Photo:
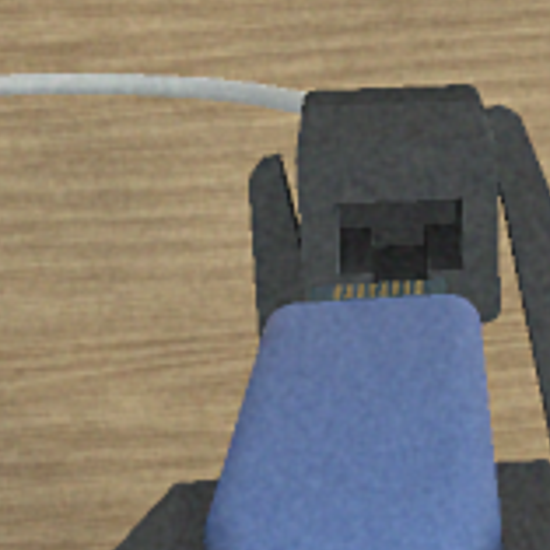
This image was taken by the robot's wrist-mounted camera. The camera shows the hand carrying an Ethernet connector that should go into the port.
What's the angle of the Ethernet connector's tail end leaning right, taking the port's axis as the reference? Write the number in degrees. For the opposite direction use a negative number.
-2.4
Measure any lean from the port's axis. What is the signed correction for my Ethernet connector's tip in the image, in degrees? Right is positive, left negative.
-2.4°
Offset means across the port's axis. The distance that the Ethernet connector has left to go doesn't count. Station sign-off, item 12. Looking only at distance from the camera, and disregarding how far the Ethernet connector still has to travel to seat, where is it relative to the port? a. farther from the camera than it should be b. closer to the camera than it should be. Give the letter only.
a
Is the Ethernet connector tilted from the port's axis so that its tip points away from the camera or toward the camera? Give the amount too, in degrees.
2.3° away
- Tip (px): (382, 317)
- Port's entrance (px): (400, 237)
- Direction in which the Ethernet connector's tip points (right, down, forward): [-0.02, -0.37, 0.93]
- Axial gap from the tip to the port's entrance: 15 mm
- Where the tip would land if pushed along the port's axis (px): (379, 264)
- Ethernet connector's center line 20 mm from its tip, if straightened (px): (386, 410)
